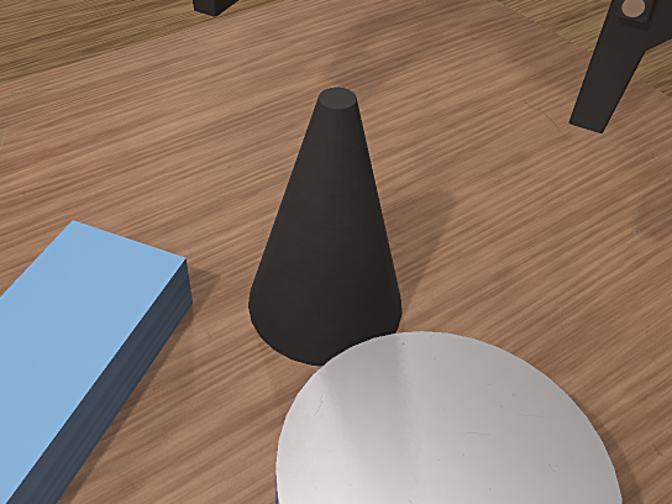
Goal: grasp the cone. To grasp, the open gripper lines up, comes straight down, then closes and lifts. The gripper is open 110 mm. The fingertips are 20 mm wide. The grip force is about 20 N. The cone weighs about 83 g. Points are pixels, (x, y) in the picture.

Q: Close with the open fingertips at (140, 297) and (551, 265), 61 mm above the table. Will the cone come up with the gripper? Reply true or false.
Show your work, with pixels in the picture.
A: Way in: clear.
Between the pads: nothing. They close 20 mm to the side of it.
Answer: false
